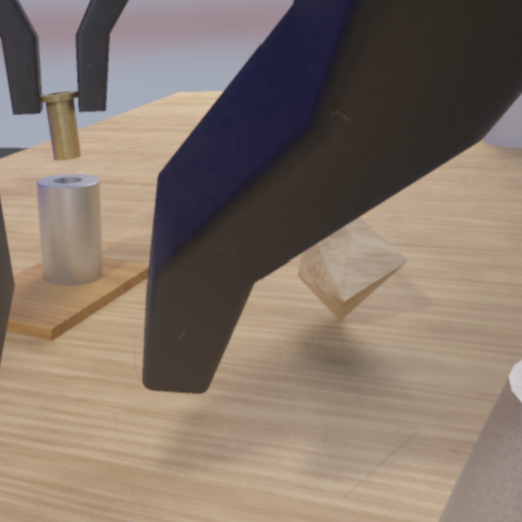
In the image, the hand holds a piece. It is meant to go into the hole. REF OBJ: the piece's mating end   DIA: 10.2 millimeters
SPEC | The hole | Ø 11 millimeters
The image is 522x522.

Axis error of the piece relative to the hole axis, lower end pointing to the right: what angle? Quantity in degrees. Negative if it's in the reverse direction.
5
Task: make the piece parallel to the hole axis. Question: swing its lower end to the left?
Yes
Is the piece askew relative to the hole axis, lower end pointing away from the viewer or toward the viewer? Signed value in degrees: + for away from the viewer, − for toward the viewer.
0
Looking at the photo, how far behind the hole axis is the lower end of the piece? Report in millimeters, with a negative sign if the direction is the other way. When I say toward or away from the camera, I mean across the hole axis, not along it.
1.1
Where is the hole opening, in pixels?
(68, 180)
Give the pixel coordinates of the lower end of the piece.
(67, 157)
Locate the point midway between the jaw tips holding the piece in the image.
(60, 110)
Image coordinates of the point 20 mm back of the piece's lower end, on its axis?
(59, 100)
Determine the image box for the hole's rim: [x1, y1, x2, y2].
[53, 177, 83, 183]
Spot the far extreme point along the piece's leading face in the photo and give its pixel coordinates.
(67, 155)
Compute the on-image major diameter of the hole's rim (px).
30 px
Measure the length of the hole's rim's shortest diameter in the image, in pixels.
6 px
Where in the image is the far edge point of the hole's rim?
(68, 177)
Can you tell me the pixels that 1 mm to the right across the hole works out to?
2.7
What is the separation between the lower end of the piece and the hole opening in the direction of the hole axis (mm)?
7.9 mm
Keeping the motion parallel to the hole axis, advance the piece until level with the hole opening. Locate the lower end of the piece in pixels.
(68, 179)
